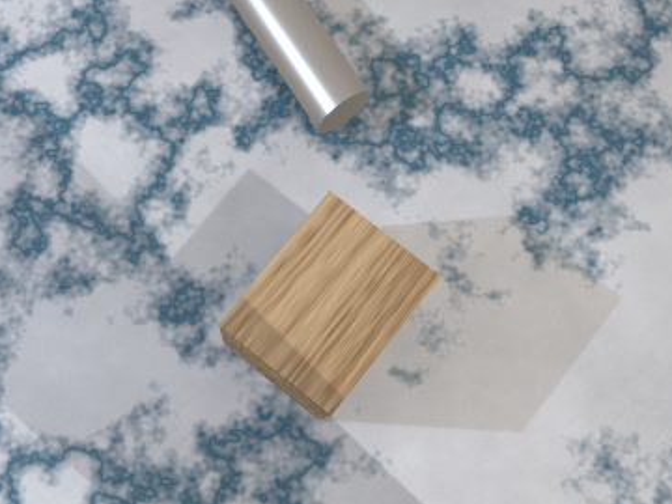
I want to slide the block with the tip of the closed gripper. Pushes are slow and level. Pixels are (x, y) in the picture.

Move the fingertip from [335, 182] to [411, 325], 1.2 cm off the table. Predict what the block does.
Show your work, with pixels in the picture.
In the picture, it goes mostly down.
The center of mass is at [323, 313]. Projected to the push's height, it's at [319, 319].
The push's line passes right of the center of mass.
Pushing down, right of the center of mass, turns it clockwise.
Answer: It slides, and turns clockwise by about 50° (seen from above).
